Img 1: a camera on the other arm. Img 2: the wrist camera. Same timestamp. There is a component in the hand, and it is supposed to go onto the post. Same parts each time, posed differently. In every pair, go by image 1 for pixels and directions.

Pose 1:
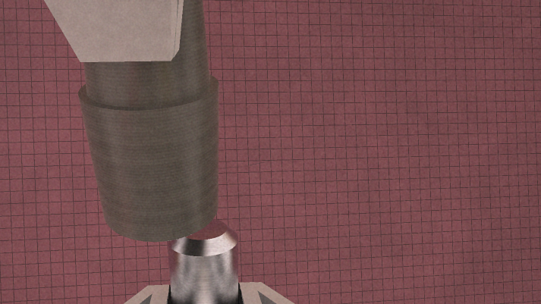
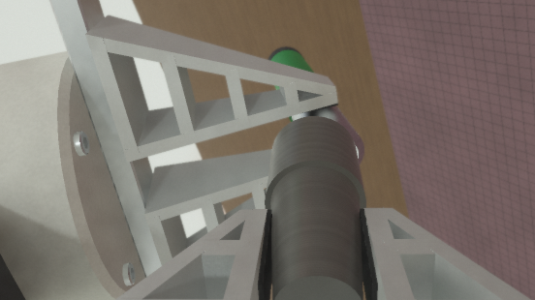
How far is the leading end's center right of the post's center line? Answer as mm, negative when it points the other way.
-6.5
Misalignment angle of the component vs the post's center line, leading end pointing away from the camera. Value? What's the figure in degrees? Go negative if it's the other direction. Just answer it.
11.6
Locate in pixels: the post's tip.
(202, 228)
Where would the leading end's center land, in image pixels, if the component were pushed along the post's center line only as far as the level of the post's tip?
(164, 248)

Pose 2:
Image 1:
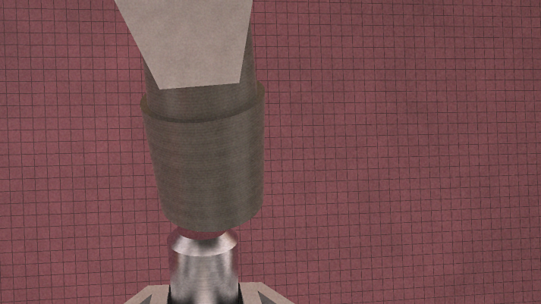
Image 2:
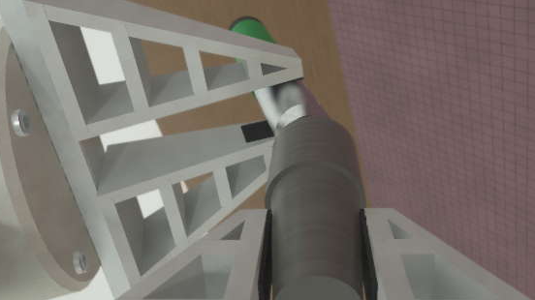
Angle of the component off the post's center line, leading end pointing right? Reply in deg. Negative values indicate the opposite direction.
3.4
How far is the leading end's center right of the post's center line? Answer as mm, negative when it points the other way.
1.8
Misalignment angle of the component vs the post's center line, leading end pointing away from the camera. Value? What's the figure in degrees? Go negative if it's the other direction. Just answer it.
15.6
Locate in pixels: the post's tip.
(202, 228)
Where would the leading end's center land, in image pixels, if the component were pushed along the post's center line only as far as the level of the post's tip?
(212, 228)

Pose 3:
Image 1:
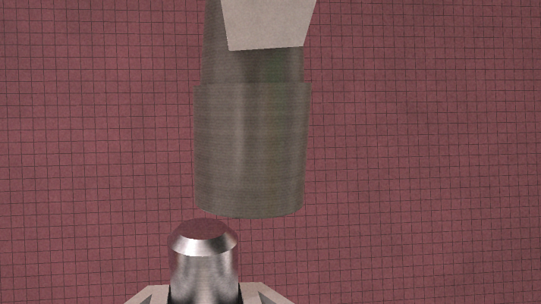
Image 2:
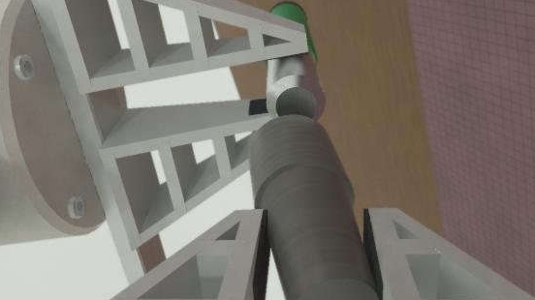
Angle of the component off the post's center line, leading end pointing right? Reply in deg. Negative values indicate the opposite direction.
-1.2
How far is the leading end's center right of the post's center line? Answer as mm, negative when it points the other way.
7.8
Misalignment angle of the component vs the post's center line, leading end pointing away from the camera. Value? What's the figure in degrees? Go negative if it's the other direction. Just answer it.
-6.1
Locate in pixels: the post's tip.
(202, 228)
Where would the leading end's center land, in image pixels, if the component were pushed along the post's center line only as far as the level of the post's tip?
(247, 233)

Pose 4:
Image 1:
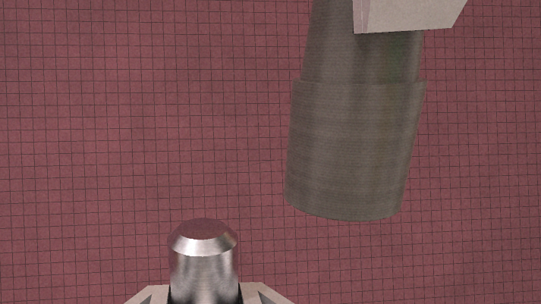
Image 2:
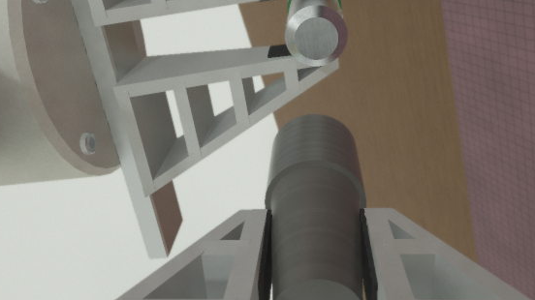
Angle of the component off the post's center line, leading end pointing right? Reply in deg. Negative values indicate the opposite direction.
-1.3
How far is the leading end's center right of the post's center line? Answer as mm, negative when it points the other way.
22.5
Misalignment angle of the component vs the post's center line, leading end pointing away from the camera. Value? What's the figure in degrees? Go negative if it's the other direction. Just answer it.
-0.1
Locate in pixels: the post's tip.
(202, 228)
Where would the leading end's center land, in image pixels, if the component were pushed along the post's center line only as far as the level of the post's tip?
(335, 231)

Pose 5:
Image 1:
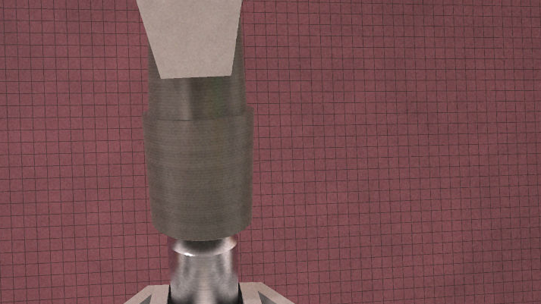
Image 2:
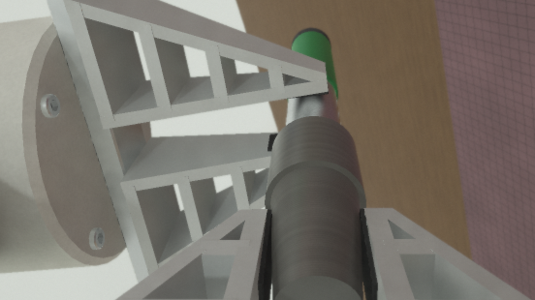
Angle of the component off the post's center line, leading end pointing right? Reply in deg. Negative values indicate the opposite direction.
0.0
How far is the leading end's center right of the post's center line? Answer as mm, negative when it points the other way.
0.0
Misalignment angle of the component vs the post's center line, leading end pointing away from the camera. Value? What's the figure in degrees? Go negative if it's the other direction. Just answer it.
0.0
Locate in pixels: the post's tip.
(202, 228)
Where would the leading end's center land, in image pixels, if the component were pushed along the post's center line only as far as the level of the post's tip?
(202, 228)

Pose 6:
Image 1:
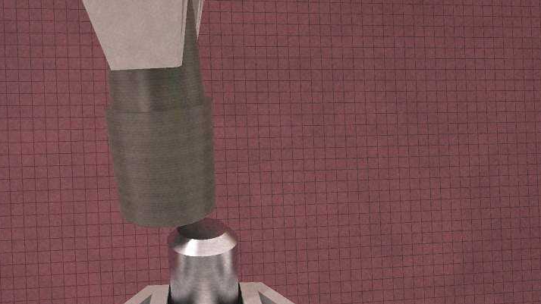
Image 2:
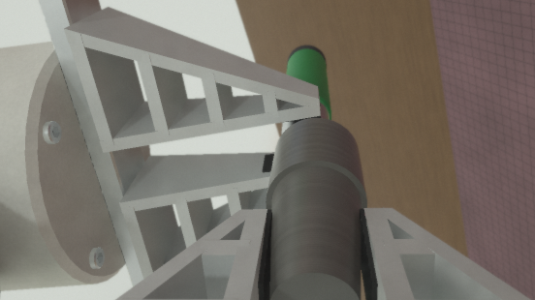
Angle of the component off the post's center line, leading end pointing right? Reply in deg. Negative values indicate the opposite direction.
1.3
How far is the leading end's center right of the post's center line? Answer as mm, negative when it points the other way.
-5.8
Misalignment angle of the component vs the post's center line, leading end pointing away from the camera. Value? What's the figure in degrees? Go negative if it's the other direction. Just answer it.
1.1
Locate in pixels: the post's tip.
(202, 228)
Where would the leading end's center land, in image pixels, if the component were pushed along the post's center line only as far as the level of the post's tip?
(169, 222)
